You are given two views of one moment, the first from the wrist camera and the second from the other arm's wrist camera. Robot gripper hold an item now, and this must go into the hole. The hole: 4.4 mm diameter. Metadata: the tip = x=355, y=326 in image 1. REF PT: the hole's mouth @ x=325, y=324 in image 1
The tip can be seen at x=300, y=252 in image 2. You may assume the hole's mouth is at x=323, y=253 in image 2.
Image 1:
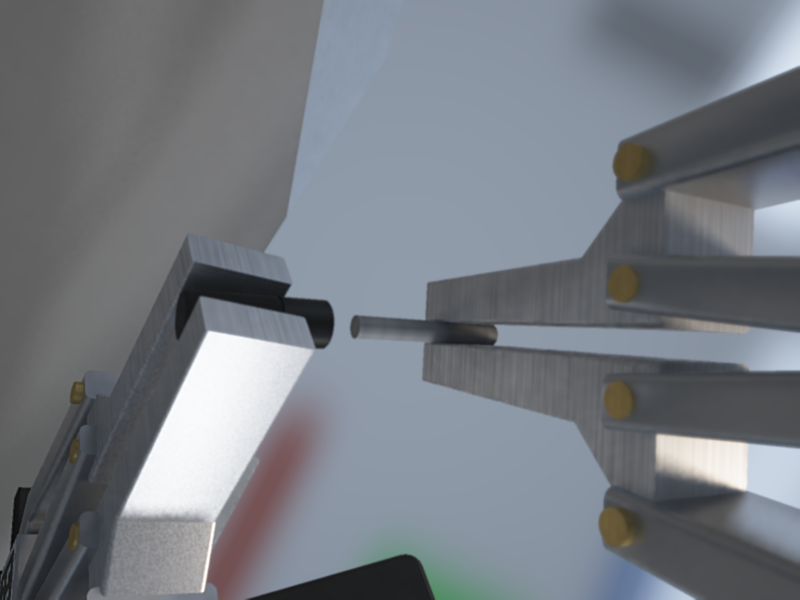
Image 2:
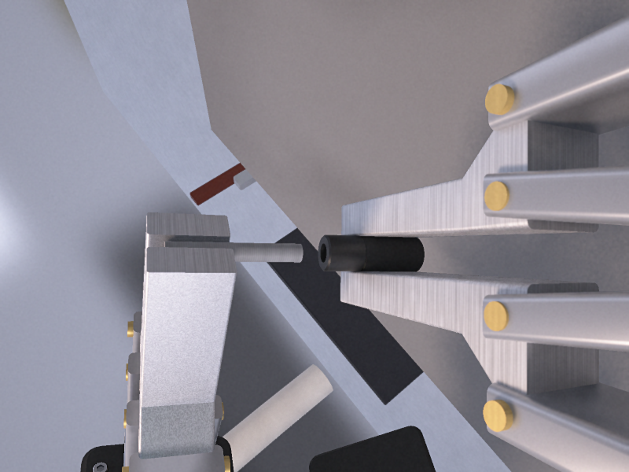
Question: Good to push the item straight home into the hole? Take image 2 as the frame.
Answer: Yes. It's lined up and straight, so guide it straight in.
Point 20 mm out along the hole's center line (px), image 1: x=426, y=330
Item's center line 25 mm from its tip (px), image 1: x=473, y=334
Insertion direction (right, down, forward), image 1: [-0.87, -0.07, -0.49]
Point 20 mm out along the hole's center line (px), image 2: x=236, y=251
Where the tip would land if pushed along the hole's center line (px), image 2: x=323, y=253
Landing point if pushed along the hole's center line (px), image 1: x=325, y=325
